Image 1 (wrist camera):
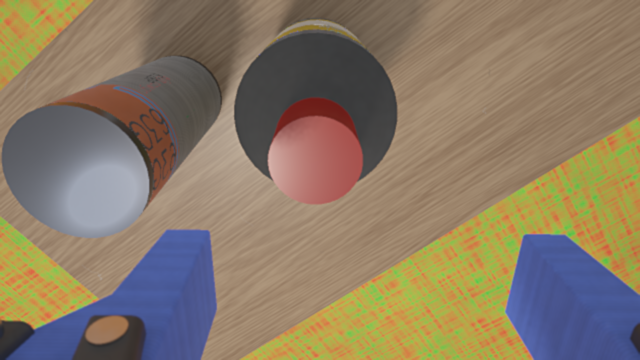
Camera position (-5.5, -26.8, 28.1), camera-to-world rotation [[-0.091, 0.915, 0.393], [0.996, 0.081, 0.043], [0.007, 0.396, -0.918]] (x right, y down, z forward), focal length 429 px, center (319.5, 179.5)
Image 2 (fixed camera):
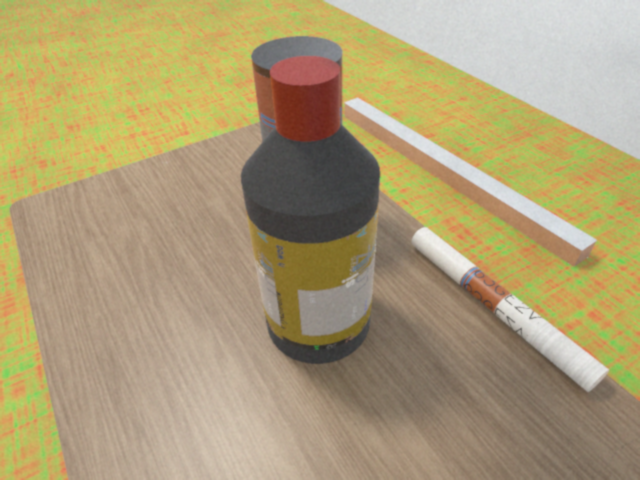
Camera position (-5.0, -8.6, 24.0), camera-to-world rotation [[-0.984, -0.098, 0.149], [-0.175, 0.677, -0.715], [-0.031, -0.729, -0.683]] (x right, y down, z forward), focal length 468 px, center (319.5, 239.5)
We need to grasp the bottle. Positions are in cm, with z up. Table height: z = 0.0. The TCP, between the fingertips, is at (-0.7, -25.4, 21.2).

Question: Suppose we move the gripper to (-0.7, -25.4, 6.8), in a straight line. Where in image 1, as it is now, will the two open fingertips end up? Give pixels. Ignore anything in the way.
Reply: (277, 101) and (392, 103)

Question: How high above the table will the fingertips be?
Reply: 6.8 cm

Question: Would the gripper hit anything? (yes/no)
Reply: yes

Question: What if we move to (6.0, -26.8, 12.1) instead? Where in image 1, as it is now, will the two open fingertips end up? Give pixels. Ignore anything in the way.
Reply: (229, 273) and (358, 274)

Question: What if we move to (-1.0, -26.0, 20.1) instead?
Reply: (195, 226) and (467, 230)

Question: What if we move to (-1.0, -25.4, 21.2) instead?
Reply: (213, 257) and (518, 261)

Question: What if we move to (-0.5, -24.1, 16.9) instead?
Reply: (294, 191) and (495, 194)

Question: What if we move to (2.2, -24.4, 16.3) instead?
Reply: (279, 257) and (457, 259)
